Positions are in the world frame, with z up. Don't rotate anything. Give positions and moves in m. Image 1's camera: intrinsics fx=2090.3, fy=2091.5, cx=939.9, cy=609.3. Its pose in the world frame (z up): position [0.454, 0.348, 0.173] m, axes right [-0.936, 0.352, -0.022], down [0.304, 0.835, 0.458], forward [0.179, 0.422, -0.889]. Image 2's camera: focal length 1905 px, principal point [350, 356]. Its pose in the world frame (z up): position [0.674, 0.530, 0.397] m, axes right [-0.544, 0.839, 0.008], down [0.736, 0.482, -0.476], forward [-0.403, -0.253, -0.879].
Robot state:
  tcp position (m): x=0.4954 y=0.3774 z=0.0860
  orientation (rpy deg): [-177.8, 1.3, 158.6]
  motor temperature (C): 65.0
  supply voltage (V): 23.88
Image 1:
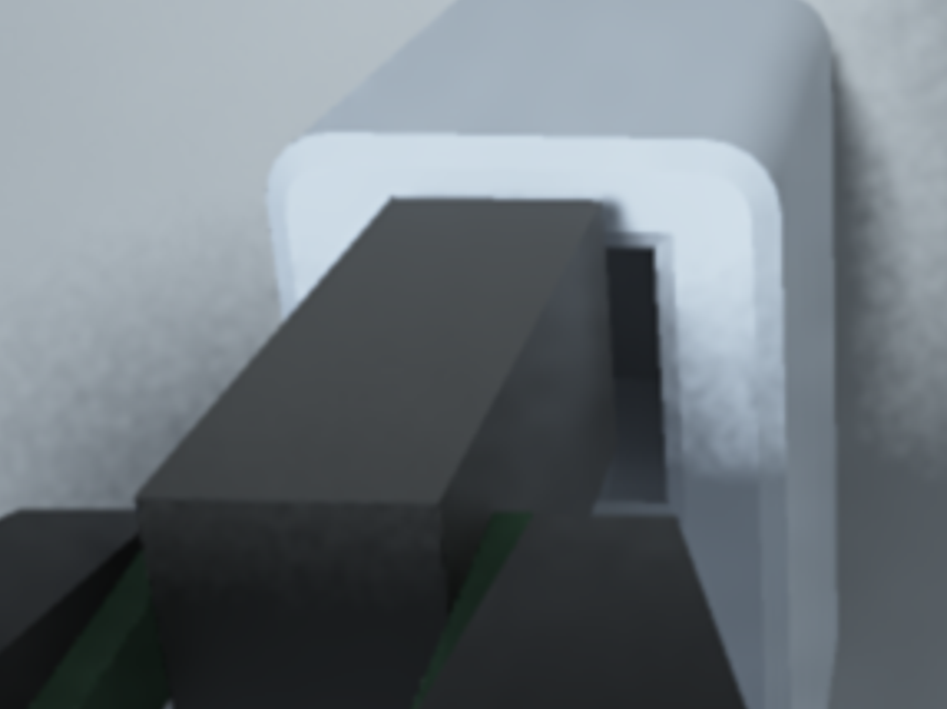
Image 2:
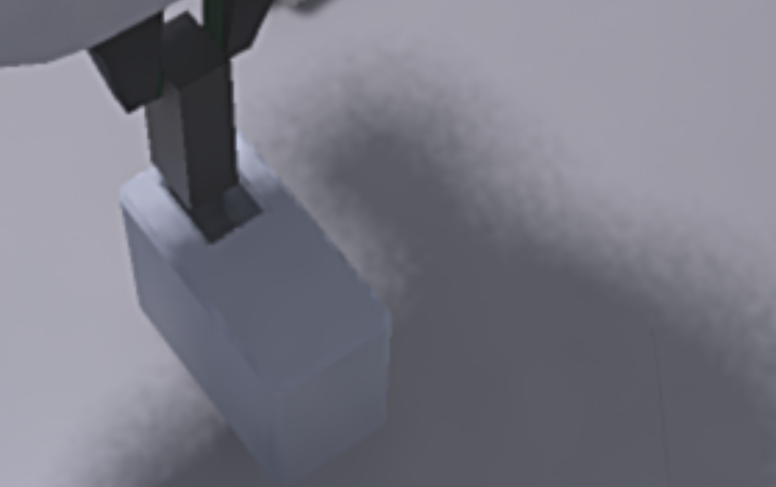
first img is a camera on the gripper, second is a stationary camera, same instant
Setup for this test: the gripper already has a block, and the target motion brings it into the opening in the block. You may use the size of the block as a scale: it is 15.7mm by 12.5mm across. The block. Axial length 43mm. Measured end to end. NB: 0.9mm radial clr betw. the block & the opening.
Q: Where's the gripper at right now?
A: x=0.4954 y=0.3774 z=0.0860

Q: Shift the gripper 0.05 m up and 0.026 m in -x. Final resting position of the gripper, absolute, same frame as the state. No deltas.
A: x=0.4694 y=0.3774 z=0.1360

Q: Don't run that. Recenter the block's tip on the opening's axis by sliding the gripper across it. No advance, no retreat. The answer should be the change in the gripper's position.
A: x=0.0007 y=0.0055 z=0.0000
